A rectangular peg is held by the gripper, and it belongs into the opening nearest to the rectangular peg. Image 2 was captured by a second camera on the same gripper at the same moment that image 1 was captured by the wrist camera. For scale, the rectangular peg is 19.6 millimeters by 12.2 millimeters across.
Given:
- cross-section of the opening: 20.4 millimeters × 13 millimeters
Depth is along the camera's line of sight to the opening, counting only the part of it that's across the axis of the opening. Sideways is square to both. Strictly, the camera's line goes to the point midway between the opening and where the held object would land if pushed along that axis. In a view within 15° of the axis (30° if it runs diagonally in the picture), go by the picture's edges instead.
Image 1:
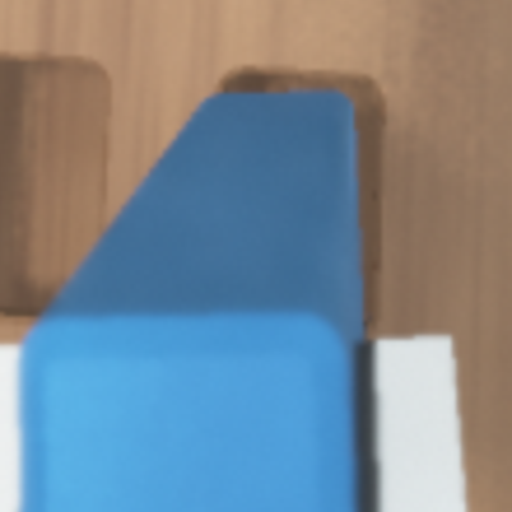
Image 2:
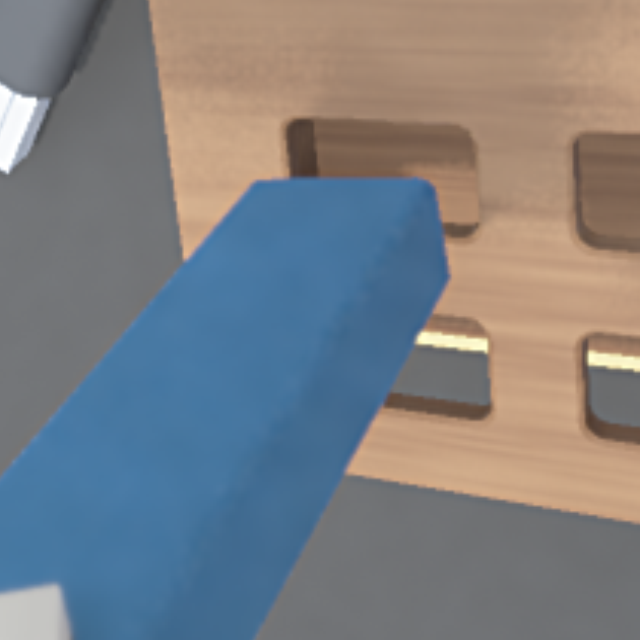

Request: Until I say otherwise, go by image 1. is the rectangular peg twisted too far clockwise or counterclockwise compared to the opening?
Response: counterclockwise

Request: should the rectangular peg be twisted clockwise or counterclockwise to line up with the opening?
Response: clockwise

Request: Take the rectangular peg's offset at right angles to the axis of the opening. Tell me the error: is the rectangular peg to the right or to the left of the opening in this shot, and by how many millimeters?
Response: To the left, 1 millimeter

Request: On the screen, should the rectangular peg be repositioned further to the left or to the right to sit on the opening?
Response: It should be repositioned further to the right.

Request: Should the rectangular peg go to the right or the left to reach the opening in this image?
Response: The right
